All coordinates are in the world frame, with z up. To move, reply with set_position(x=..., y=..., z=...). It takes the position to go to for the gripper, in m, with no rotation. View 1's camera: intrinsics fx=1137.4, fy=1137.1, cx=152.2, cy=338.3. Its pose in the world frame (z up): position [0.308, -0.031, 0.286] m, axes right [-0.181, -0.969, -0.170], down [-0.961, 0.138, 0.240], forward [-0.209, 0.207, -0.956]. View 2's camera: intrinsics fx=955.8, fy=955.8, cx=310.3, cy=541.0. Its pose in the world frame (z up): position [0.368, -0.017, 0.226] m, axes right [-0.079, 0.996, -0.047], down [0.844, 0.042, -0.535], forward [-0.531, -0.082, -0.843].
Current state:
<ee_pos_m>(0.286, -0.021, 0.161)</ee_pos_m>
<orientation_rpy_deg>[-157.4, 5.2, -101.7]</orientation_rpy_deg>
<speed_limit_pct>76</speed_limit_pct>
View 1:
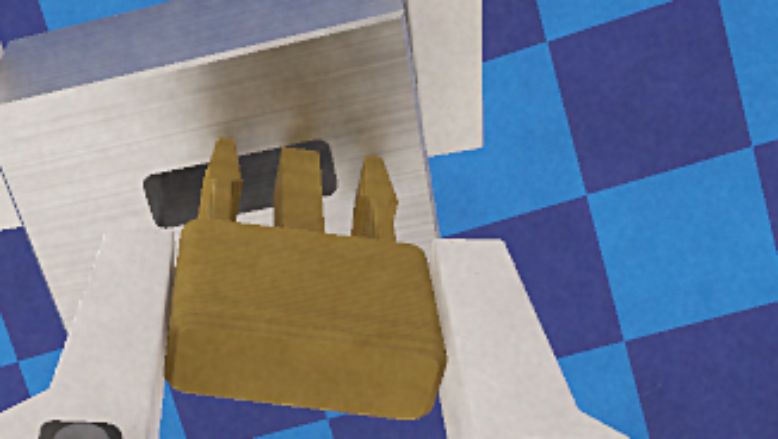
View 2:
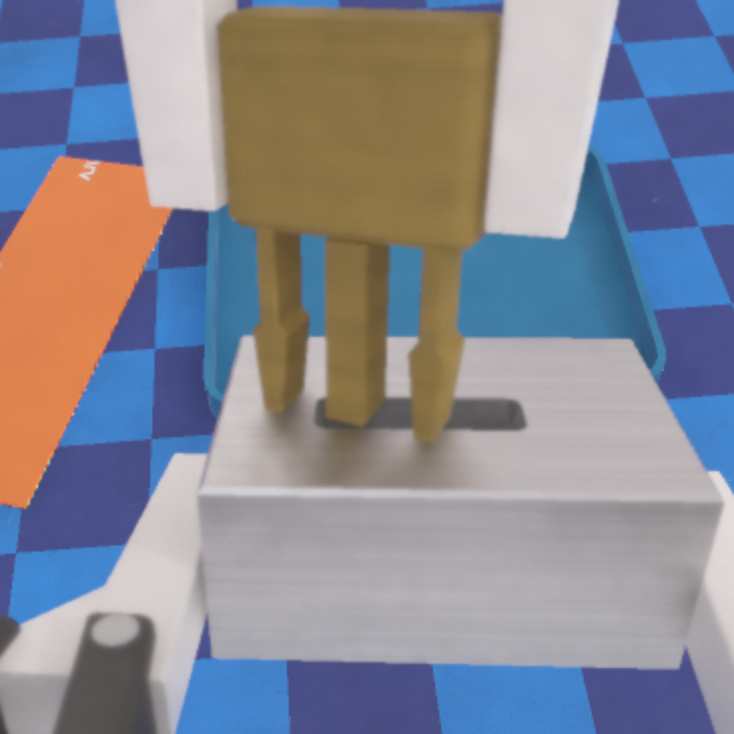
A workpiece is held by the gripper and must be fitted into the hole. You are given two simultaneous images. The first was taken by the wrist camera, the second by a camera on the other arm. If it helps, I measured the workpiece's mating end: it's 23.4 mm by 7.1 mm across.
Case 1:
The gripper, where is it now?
(0.286, -0.021, 0.161)
